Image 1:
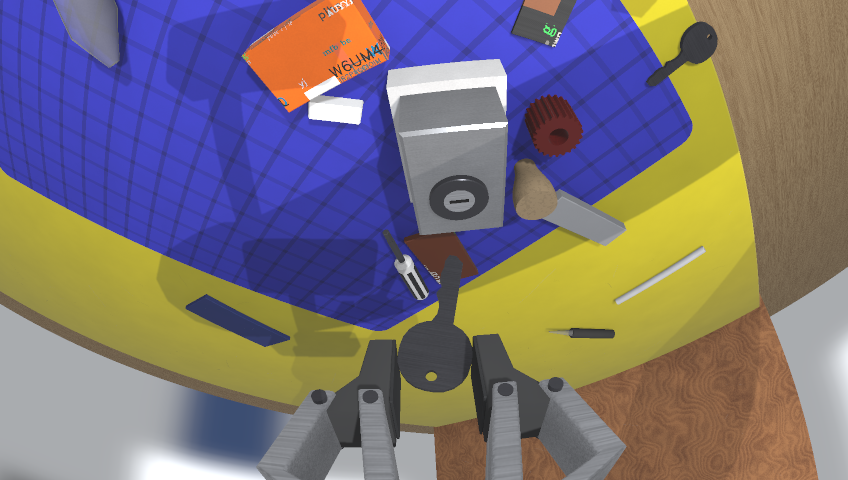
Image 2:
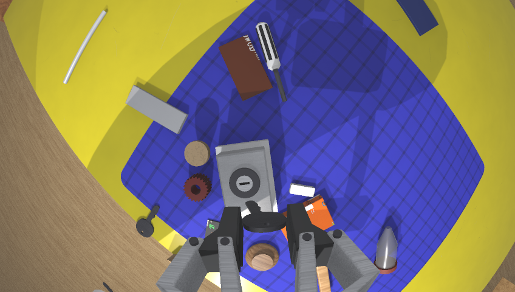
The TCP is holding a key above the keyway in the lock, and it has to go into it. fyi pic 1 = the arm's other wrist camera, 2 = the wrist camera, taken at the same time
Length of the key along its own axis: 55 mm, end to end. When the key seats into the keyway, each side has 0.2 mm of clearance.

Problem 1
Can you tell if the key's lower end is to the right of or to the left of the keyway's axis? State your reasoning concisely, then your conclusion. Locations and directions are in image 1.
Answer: Leading end at (452, 256), keyway at (459, 201)
Gap along the axis ≈ 35.3 mm
Pushed straight in, it lands at (446, 194)
Its miss has a component of 11.9 px left
Scale that way ≈ 2.14 px/mm
Offset = 11.9 / 2.14 = 5.6 mm
Final answer: left

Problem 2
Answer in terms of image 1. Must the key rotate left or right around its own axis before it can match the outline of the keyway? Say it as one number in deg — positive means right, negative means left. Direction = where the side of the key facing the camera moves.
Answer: -5

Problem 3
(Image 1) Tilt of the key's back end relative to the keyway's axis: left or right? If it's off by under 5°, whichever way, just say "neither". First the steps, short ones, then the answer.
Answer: Leading end at (452, 256)
50 mm back along its center line: (431, 377)
If it were straight, that would be at (464, 377)
The difference has a component of 33.1 px left
At about 2.95 px/mm, that's 33.1 / 2.95 = 11.2 mm
Its back end leans asin(11.2 / 50) = 13° that way, so its leading end points right
Final answer: left

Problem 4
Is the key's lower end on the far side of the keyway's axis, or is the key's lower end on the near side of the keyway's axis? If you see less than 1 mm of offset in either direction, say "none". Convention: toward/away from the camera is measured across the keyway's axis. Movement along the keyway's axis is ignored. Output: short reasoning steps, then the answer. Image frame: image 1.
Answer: Image 1: leading end at (452, 256), keyway at (459, 201)
Image 2: leading end at (250, 201), keyway at (244, 183)
Let g be the gap along the axis, d the offset away from image 1's camera, and s the offset to the right in image 1
s ≈ -5.6 mm
In image 1 it looks 21.7 mm out along the axis: 0.73 g + 0.68 d + 0.01 s = 21.7
In image 2 it looks 12.4 mm out along the axis: 0.26 g - 0.9 d + 0.36 s = 12.4
Solving: g = 35.2 mm, d = -5.8 mm
Final answer: near side

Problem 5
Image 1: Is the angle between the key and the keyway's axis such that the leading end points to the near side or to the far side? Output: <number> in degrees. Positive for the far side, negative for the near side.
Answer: 0

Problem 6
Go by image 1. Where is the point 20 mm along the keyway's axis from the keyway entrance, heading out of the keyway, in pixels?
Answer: (463, 234)

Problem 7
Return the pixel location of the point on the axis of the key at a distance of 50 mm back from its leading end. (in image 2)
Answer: (267, 226)

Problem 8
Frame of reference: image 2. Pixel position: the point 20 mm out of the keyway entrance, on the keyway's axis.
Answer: (243, 189)

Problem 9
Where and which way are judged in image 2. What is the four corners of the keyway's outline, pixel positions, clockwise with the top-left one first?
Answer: (239, 183), (249, 181), (249, 184), (239, 185)

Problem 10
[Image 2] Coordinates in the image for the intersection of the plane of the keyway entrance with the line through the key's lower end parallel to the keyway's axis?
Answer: (251, 189)

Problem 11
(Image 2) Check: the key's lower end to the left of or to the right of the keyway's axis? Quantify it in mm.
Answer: right, 7.2 mm
